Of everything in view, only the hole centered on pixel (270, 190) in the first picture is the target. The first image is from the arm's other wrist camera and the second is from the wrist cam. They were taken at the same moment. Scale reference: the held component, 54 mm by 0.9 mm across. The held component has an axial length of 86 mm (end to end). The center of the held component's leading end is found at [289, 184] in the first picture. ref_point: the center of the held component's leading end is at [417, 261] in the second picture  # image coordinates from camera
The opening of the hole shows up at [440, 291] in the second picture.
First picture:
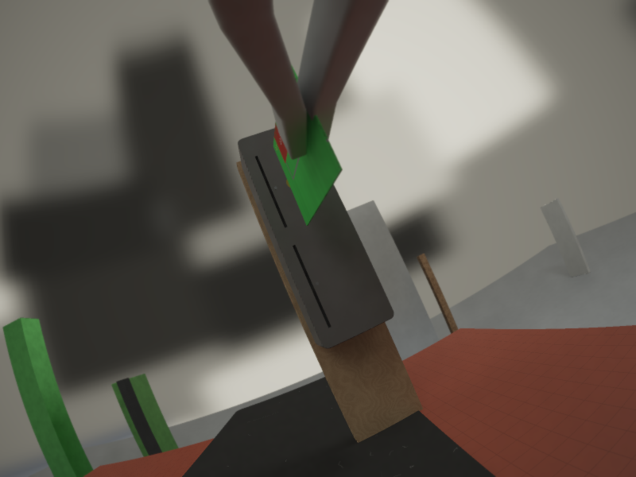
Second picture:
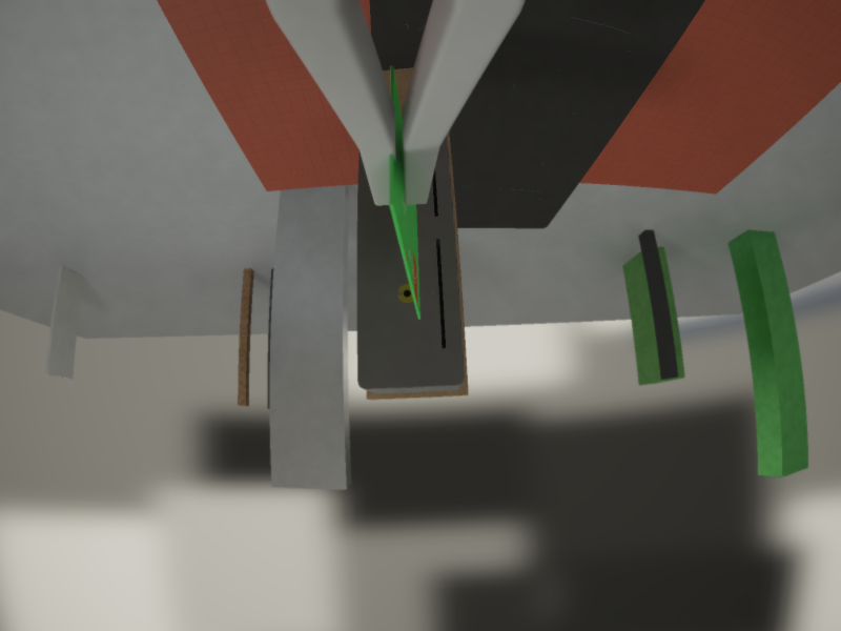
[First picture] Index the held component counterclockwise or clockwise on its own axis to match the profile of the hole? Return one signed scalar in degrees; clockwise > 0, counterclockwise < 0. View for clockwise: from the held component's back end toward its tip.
0
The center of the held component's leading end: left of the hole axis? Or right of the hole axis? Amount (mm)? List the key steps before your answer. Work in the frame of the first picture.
Tip at [289, 184], hole at [270, 190]
Gap along the axis ≈ 19.0 mm
Pushed straight in, it lands at [288, 196]
Its miss has a component of 18.6 px right
Scale that way ≈ 1.54 px/mm
Offset = 18.6 / 1.54 = 12.1 mm
Answer: Right, 12.1 mm
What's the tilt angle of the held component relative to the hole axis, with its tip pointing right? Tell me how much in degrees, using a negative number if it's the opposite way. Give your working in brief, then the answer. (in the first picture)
Tip at [289, 184]
30 mm back along its center line: [294, 164]
If it were straight, that would be at [292, 159]
The difference has a component of 2.3 px right
At about 1.96 px/mm, that's 2.3 / 1.96 = 1.2 mm
Its back end leans asin(1.2 / 30) = 2° that way, so its tip points left
Answer: -2
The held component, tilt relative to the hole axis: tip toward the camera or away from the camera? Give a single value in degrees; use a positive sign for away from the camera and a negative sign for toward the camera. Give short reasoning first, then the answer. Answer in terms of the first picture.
Tip at [289, 184]
30 mm back along its center line: [294, 164]
If it were straight, that would be at [292, 159]
The difference has a component of 4.7 px toward the camera
At about 1.71 px/mm, that's 4.7 / 1.71 = 2.7 mm
Its back end leans asin(2.7 / 30) = 5° that way, so its tip points away from the camera
Answer: 5
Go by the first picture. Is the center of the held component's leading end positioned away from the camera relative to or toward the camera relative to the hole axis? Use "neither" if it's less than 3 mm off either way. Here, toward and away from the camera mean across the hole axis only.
Toward
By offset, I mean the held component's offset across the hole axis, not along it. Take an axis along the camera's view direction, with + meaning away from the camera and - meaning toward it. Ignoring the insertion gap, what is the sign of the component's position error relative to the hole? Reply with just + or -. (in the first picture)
-
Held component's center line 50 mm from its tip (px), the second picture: [405, 197]
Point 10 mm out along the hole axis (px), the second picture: [440, 285]
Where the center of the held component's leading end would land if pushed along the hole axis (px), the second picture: [420, 275]
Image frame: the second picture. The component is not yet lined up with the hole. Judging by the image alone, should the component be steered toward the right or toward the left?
Toward the right
